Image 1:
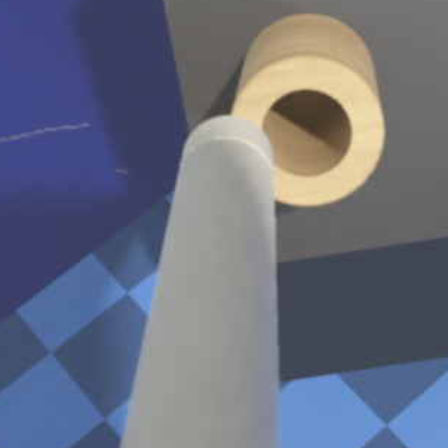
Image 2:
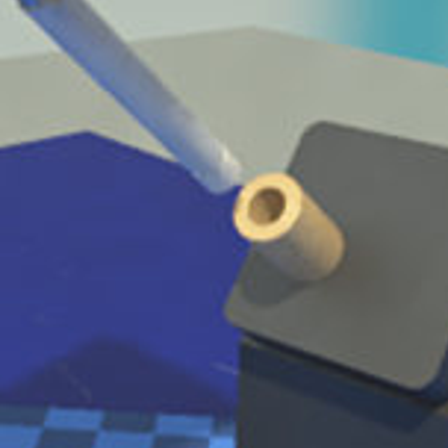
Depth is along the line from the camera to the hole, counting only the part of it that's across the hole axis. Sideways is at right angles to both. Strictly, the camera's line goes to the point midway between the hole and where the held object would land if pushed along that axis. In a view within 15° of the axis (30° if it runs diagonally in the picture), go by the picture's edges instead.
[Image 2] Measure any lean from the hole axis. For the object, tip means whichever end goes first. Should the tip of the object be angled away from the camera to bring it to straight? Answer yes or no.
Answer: no

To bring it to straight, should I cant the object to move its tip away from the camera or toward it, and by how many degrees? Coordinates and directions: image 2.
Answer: Tip toward the camera, 2°

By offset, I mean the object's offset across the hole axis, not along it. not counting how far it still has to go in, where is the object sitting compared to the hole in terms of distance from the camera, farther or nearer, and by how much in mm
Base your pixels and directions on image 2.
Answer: farther, 9.3 mm

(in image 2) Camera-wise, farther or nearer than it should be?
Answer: Farther
